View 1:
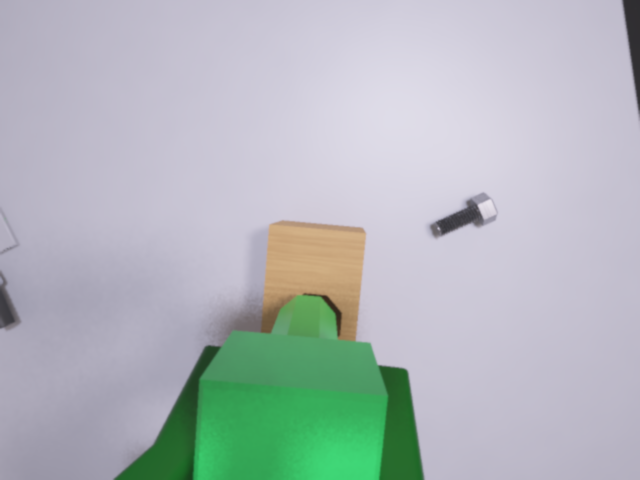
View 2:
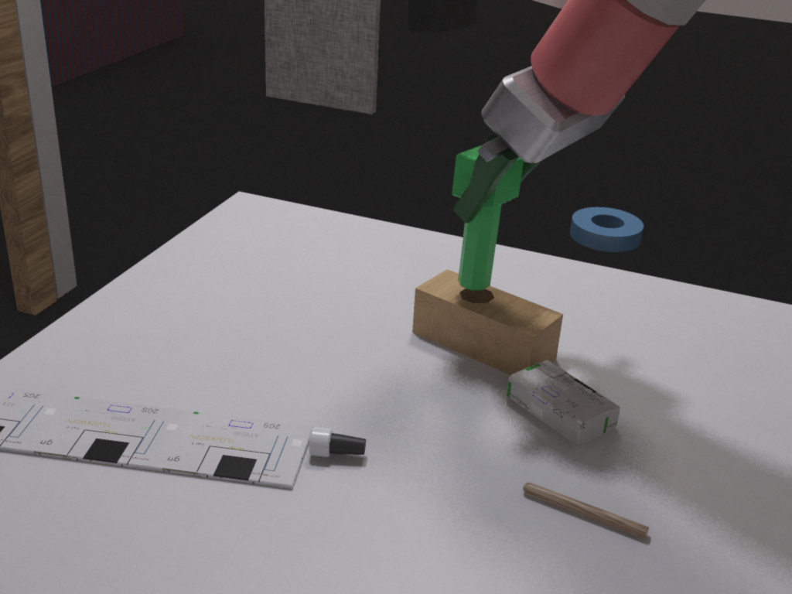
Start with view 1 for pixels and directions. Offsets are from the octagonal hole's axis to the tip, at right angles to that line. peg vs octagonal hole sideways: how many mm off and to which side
2.5 mm, left

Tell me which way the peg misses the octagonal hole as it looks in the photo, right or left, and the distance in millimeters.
Left, 2.5 millimeters

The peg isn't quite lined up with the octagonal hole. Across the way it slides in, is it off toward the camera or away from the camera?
toward

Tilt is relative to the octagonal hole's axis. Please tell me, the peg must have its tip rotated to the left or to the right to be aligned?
To the right.

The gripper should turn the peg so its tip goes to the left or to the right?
So the tip goes to the right.
